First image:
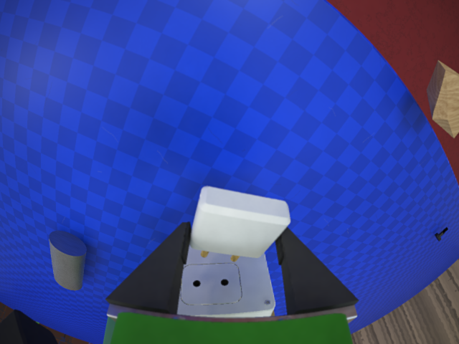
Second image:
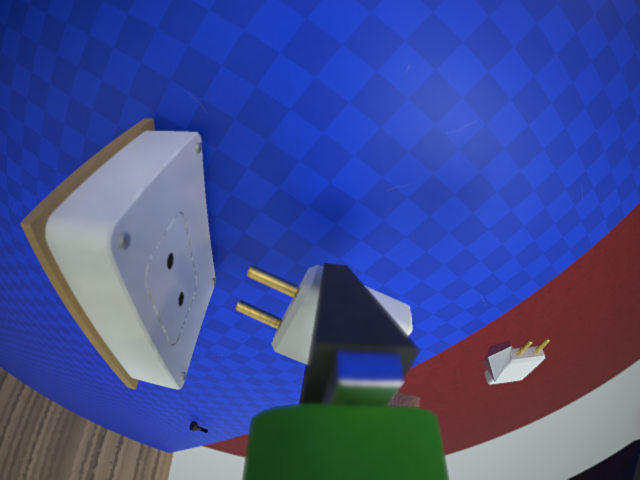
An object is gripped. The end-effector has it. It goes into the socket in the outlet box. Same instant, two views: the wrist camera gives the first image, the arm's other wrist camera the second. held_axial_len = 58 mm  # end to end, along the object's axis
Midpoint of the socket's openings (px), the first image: (210, 283)
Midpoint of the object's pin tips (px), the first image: (218, 257)
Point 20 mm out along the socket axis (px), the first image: (208, 268)
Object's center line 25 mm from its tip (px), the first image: (228, 239)
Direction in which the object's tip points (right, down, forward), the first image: [-0.25, 0.69, 0.68]
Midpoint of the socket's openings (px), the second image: (175, 281)
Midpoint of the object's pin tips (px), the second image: (242, 288)
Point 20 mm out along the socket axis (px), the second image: (231, 290)
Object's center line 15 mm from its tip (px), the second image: (280, 305)
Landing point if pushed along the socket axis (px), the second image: (186, 279)
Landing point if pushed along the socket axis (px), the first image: (220, 273)
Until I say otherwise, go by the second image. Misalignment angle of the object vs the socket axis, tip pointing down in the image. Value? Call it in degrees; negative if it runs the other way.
-18
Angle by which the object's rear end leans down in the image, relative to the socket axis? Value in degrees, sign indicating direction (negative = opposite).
18
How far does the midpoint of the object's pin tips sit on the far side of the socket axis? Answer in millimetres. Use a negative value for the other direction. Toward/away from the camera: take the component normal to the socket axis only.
9.9
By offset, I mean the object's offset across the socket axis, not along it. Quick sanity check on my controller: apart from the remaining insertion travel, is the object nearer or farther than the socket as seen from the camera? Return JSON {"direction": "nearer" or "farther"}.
{"direction": "farther"}
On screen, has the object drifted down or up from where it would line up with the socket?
Up
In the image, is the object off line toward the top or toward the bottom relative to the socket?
Toward the top
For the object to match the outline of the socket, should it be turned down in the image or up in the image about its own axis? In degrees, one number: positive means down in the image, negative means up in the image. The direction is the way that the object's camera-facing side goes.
5
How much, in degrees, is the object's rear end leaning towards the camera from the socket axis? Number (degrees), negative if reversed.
-4
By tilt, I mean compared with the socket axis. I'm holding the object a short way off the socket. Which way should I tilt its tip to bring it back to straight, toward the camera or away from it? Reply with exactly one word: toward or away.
away
